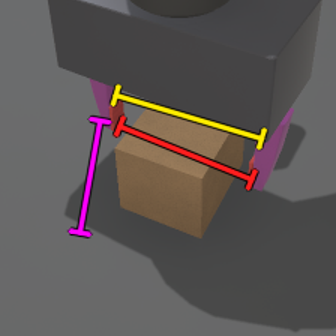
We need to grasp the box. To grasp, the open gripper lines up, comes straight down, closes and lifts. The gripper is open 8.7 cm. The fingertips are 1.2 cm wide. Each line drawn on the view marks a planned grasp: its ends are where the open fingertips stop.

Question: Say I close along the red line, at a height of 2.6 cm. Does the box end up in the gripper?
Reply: Yes.
